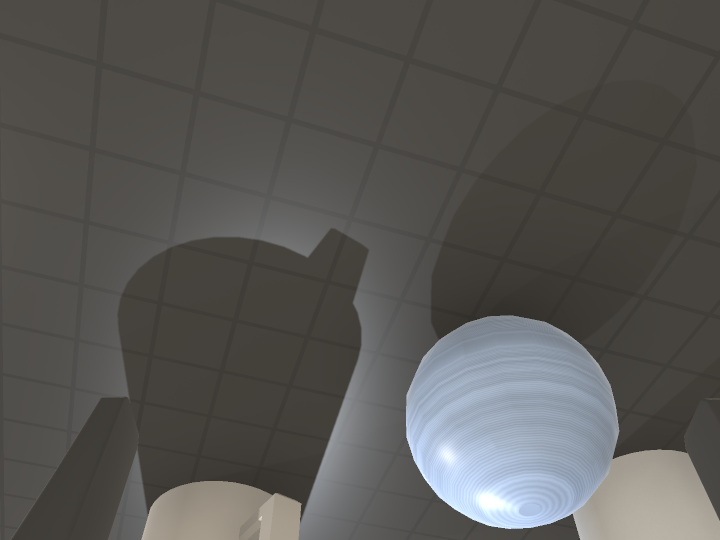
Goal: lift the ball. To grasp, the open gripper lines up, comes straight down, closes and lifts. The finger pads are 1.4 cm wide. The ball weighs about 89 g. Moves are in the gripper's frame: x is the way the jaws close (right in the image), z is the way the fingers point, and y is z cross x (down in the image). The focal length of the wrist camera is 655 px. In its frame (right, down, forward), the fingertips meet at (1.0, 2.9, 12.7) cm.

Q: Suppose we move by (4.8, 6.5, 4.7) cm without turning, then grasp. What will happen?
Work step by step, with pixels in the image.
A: Open fingertips: (372, 439) and (719, 440)
Their height above the table: 4.1 cm
Way in: clear.
The fingers overlap it by 2.5 cm from their tips.
Width at the pads: 6.2 cm
Once gripped, the pads press on it about 10° from head-on.
Weight: about 89 g
Center of mass: (508, 418), 0.0 cm horizontally from the middle of where it's gripped
The pads can hold that.
Answer: It's held firmly, and lifts cleanly.
